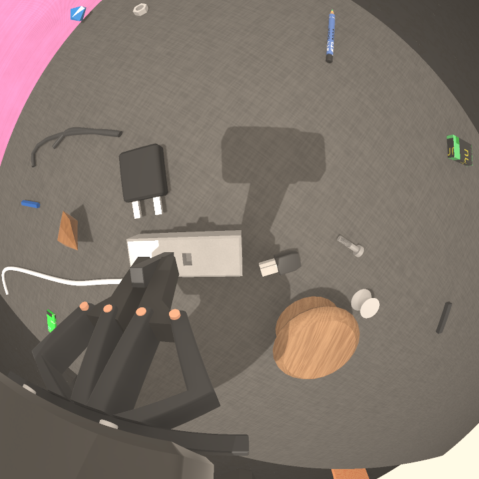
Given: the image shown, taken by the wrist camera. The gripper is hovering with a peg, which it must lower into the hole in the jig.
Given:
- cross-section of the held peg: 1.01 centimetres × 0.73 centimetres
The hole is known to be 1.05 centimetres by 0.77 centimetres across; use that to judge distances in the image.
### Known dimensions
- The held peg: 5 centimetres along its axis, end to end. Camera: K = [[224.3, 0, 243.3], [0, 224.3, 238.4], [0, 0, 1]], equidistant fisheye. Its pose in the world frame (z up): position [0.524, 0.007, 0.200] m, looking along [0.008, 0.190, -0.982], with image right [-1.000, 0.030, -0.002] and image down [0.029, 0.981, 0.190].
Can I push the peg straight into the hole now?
Not yet. Swing the peg's tail end 6 degrees down in the image, pivoting on its leading end. Move the peg 5.1 mm right and 8.1 mm down in the image. Then slide it straight in.

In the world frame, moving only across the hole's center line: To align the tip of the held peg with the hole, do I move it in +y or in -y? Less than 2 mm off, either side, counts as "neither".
+y

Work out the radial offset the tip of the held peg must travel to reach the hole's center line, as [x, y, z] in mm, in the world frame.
[-4.8, 8.3, 0.0]

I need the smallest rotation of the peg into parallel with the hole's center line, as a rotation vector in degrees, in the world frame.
[-6, 0, 0]

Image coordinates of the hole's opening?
(187,259)

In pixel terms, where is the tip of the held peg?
(169,259)

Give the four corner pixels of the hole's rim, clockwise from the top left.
(182,253), (191,253), (192,265), (183,265)

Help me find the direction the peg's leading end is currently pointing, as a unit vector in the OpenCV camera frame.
[0.01, -0.09, 1.00]

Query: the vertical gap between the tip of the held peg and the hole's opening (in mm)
28.4

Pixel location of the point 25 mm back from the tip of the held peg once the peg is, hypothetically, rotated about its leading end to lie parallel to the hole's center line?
(156,271)

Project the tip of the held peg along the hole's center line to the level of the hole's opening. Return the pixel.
(180,249)

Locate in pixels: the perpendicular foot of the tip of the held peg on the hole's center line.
(177,270)
